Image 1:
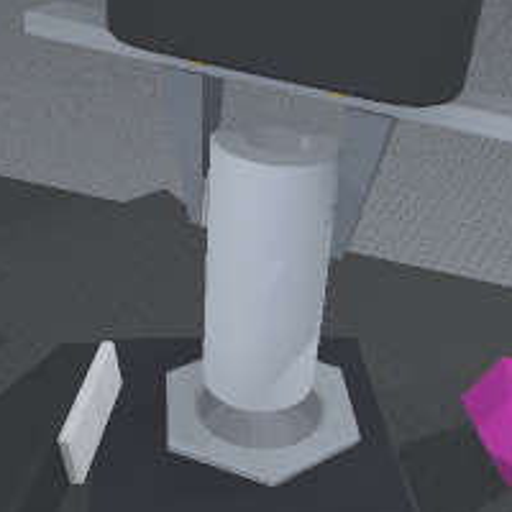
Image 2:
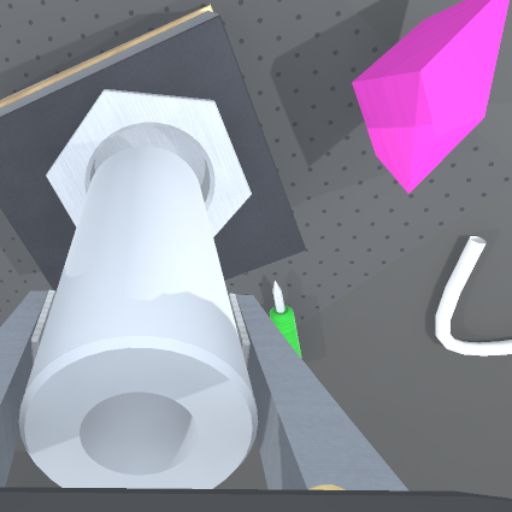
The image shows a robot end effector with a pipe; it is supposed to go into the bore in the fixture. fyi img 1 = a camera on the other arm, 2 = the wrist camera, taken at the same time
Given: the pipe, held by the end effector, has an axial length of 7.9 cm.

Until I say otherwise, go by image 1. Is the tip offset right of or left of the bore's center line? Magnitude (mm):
left, 2 mm
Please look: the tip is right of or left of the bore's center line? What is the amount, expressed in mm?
left, 2 mm
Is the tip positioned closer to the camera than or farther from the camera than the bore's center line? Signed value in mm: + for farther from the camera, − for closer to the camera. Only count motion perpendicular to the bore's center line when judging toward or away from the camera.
0
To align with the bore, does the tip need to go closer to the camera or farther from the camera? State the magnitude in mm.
0 mm
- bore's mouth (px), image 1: (261, 402)
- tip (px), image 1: (258, 374)
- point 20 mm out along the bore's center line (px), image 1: (265, 353)
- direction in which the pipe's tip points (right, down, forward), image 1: [-0.13, 0.81, 0.58]
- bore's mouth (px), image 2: (150, 185)
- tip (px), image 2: (144, 199)
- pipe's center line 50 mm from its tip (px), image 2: (142, 306)
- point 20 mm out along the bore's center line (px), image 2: (150, 213)
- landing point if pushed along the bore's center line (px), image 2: (145, 185)
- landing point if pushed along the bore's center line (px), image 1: (256, 401)
